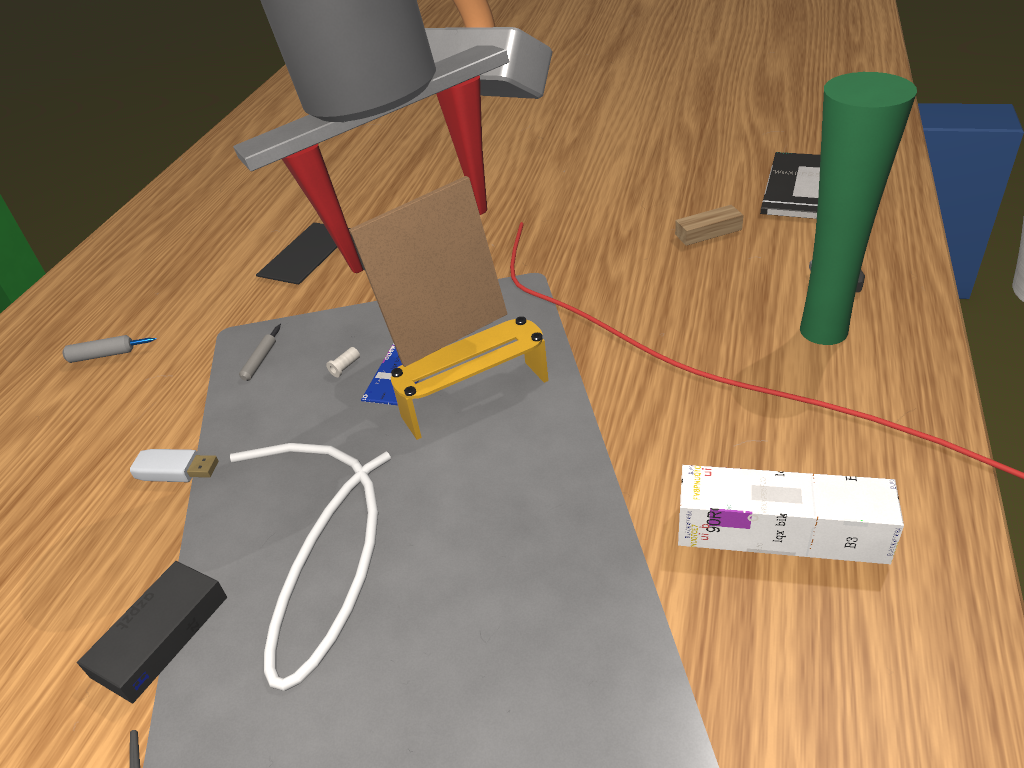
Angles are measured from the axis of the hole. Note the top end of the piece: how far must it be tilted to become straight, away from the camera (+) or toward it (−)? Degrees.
-4°
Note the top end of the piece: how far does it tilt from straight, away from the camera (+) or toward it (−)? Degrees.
4°
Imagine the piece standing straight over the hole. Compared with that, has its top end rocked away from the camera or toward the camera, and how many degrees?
Away from the camera, 4 degrees.
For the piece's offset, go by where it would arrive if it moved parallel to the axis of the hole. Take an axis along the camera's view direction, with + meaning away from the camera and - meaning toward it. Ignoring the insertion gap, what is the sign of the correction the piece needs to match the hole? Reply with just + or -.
+
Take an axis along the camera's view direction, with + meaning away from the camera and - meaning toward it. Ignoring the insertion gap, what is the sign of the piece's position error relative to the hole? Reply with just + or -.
-
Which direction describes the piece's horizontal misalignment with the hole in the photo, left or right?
Left
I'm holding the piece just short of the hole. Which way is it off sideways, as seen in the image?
Left.
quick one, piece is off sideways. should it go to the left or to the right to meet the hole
to the right
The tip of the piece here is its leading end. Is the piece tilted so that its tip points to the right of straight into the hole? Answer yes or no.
yes
